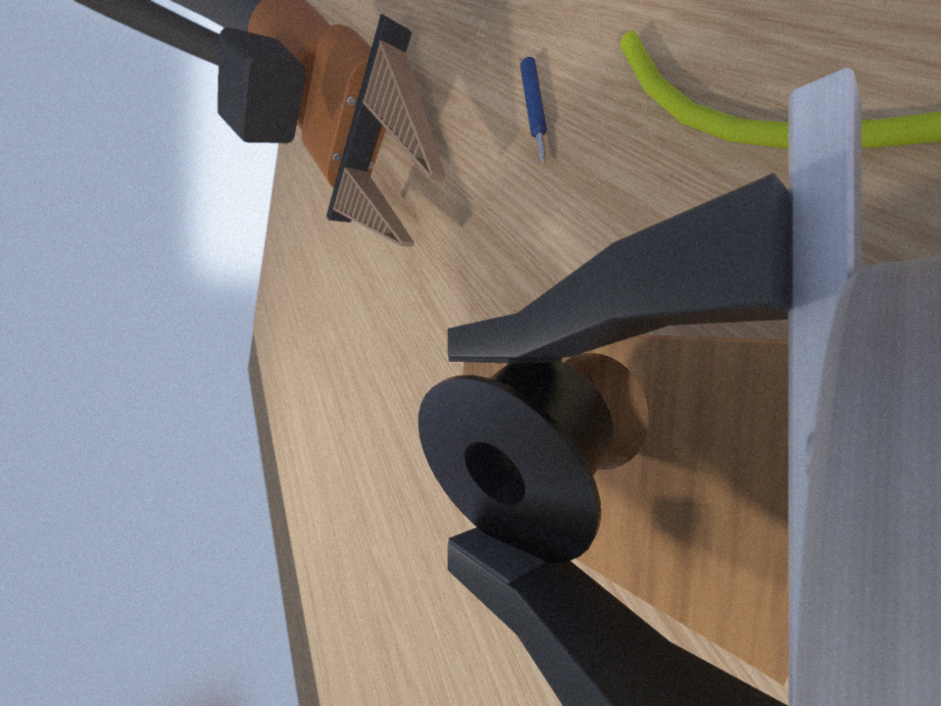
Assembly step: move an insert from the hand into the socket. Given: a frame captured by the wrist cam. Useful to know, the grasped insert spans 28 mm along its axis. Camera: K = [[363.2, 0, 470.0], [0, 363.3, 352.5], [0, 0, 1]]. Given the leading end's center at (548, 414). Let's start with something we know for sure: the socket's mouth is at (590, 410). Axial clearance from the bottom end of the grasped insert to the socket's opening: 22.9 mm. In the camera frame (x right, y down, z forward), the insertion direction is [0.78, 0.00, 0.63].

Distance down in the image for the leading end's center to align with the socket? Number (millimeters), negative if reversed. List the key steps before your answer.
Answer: Leading end at (548, 414), socket at (590, 410)
Gap along the axis ≈ 22.9 mm
Pushed straight in, it lands at (592, 407)
Its miss has a component of 3.0 px up in the image
Scale that way ≈ 3.04 px/mm
Offset = 3.0 / 3.04 = 1.0 mm
=> 1.0
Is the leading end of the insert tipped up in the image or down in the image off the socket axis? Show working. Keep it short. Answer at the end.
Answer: Leading end at (548, 414)
20 mm back along its center line: (511, 453)
If it were straight, that would be at (498, 422)
The difference has a component of 33.1 px down in the image
At about 3.94 px/mm, that's 33.1 / 3.94 = 8.4 mm
Its tail end leans asin(8.4 / 20) = 25° that way, so its leading end points up in the image
=> up
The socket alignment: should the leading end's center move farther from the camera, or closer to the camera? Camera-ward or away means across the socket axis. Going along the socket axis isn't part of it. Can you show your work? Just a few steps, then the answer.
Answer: Leading end at (548, 414), socket at (590, 410)
Gap along the axis ≈ 22.9 mm
Pushed straight in, it lands at (592, 407)
Its miss has a component of 2.4 px closer to the camera
Scale that way ≈ 2.57 px/mm
Offset = 2.4 / 2.57 = 0.9 mm
=> farther
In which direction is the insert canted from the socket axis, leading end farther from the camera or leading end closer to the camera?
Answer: farther
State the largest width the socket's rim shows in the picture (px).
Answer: 119 px
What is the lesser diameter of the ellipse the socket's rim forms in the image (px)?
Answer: 100 px
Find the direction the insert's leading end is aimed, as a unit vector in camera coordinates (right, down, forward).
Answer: [0.62, -0.40, 0.68]
